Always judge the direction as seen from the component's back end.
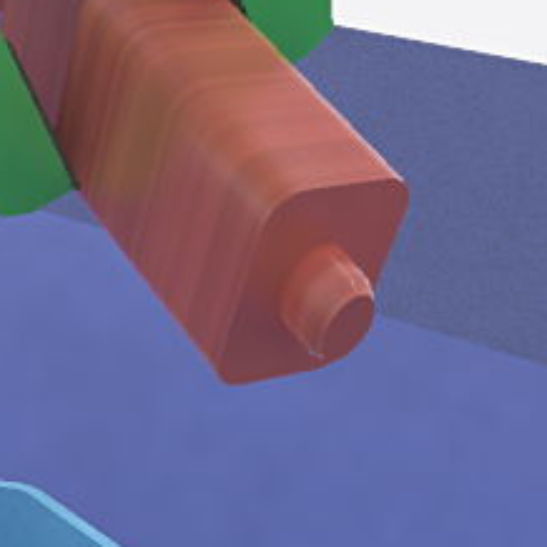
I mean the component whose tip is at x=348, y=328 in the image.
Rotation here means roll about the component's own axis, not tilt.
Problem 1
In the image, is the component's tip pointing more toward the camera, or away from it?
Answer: Toward
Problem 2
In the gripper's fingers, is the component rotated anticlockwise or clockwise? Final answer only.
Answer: Anticlockwise
